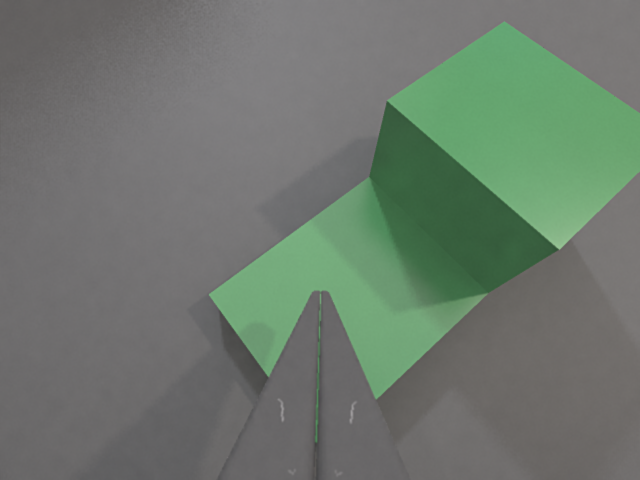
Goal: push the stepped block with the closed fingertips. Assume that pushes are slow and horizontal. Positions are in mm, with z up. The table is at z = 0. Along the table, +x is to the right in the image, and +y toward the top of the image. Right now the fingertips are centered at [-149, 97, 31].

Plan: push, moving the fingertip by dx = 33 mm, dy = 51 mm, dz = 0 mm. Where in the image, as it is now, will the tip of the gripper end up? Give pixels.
[430, 135]

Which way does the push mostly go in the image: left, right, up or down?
up

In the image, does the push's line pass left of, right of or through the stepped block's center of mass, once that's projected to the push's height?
Left of it

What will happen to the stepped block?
It slides, and turns clockwise by about 15° (seen from above).

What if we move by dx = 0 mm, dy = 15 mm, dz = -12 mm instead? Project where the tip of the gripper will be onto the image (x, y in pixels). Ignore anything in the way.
[320, 259]

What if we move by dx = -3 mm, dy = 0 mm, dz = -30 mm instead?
[311, 322]

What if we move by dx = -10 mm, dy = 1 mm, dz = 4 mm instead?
[277, 292]

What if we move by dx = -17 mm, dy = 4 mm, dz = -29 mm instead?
[268, 308]

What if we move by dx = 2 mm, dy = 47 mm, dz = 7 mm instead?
[328, 127]

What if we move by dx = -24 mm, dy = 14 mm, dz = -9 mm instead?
[236, 260]

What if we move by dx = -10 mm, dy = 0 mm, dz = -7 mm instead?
[283, 306]
